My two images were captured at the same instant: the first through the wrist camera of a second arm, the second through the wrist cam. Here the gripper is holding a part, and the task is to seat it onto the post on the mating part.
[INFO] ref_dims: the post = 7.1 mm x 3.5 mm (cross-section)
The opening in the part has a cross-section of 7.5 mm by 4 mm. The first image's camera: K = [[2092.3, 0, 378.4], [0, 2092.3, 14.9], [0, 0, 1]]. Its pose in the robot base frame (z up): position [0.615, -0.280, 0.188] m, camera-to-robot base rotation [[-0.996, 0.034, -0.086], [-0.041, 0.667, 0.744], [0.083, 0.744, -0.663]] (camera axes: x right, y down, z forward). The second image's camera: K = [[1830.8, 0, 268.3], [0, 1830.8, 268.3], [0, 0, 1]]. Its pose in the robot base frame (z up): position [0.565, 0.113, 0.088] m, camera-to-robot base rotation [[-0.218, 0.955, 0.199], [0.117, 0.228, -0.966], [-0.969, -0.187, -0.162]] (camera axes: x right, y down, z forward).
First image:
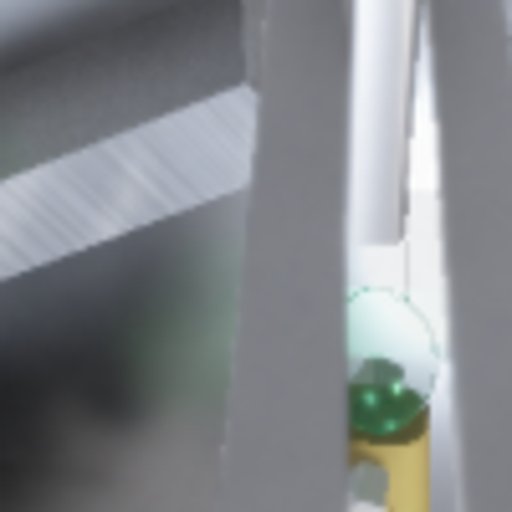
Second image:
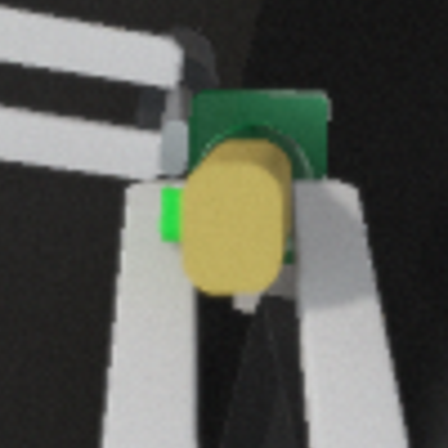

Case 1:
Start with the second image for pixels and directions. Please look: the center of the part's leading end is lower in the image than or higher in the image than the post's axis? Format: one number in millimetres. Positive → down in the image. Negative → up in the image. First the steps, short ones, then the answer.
Leading end at (261, 170), post at (174, 148)
Gap along the axis ≈ 12.5 mm
Pushed straight on, it lands at (258, 154)
Its miss has a component of 6.7 px down in the image
Scale that way ≈ 7.99 px/mm
Offset = 6.7 / 7.99 = 0.8 mm
Answer: 0.8
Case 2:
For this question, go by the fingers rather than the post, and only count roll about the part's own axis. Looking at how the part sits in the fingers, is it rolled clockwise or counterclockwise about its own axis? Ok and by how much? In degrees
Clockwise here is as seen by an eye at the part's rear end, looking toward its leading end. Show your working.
Across its leading end, its midline runs from (197, 169) to (327, 171)
Square in the fingers, that would run from (196, 169) to (327, 171)
So it's rolled about 0°
Answer: 0 degrees
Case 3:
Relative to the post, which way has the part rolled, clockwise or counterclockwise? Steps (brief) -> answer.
Across its leading end, its midline runs from (197, 169) to (327, 171)
Matched to the post, that would run from (197, 160) to (326, 180)
So it's rolled about 7° counterclockwise
Answer: counterclockwise
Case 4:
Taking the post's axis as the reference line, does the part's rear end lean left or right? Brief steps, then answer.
Leading end at (261, 170)
50 mm back along its center line: (234, 222)
If it were straight, that would be at (281, 258)
The difference has a component of 46.7 px left
At about 11.02 px/mm, that's 46.7 / 11.02 = 4.2 mm
Its rear end leans asin(4.2 / 50) = 5° that way, so its leading end points right
Answer: left
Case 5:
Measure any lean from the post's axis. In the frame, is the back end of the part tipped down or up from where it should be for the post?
up
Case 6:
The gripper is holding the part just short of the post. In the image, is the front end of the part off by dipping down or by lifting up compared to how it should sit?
down
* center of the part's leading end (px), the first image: (373, 233)
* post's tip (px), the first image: (371, 231)
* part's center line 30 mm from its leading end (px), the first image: (379, 420)
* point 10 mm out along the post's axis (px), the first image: (368, 295)
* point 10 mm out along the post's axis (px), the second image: (173, 160)
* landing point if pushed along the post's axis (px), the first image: (377, 154)
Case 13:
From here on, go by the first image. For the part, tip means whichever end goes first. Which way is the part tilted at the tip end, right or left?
Left
